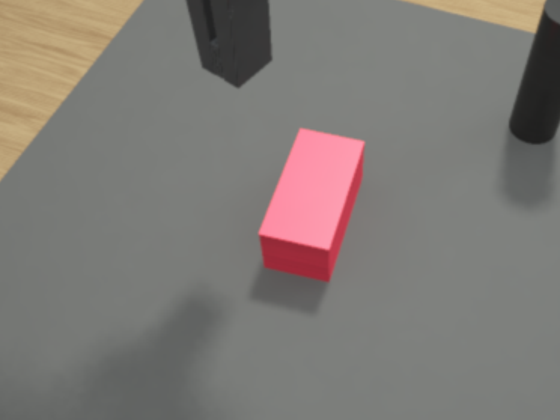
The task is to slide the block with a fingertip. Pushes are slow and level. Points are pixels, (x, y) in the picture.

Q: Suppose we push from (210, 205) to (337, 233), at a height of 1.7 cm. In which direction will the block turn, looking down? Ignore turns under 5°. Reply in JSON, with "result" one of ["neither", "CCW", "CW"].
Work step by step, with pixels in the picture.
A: In the picture, it goes mostly right.
The center of mass is at (314, 204).
The push's line passes below the center of mass.
Pushing right, below the center of mass, turns it counterclockwise.
Answer: {"result": "CCW"}
